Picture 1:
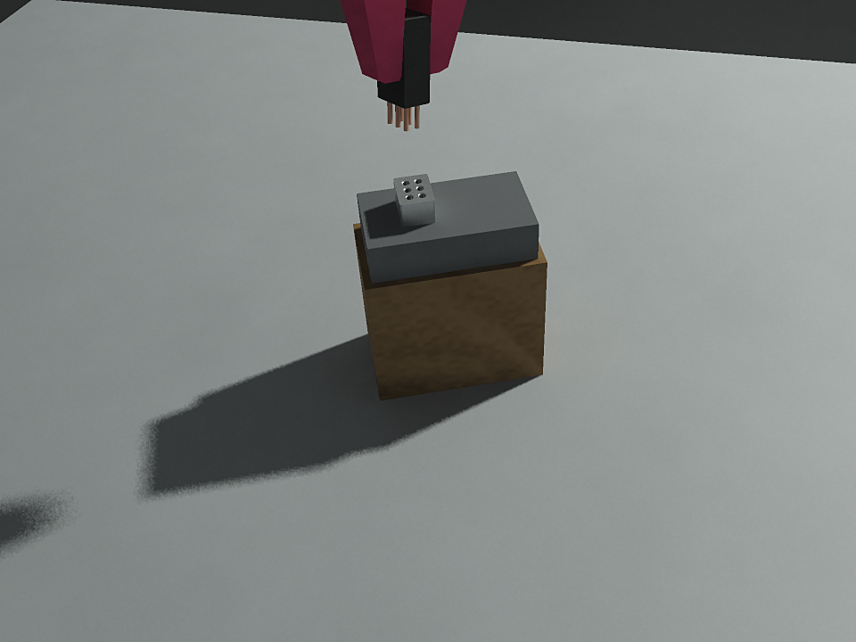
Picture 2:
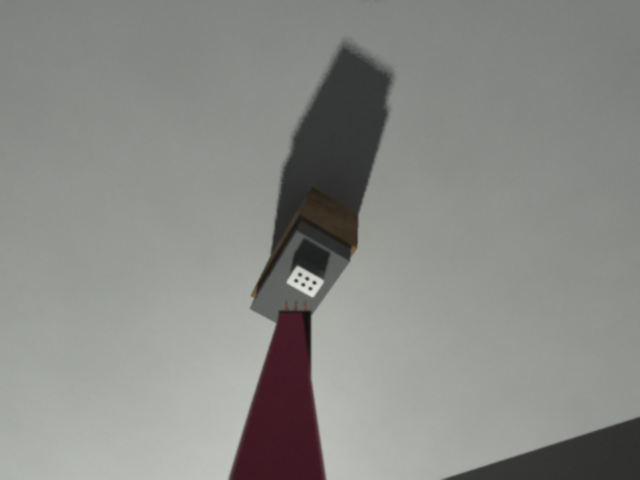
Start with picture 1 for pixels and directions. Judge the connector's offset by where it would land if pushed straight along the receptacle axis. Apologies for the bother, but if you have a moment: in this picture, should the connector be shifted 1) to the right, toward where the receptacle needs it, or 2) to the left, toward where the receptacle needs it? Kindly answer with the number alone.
1
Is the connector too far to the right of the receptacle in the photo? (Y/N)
N
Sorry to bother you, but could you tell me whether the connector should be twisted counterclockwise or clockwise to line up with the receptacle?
Clockwise
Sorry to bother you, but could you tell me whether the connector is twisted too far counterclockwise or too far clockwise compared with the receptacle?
Counterclockwise
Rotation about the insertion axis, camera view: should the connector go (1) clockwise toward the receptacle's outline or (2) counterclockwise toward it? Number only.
1
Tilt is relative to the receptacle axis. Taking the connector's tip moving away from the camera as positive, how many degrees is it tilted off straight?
-12°
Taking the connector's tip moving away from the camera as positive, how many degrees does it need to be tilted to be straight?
12°
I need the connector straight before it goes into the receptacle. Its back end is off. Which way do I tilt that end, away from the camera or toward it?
Toward the camera.
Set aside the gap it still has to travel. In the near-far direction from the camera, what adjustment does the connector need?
Move it farther from the camera.
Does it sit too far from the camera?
No.
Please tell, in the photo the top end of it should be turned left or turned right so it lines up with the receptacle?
left
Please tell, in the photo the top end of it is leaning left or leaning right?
right
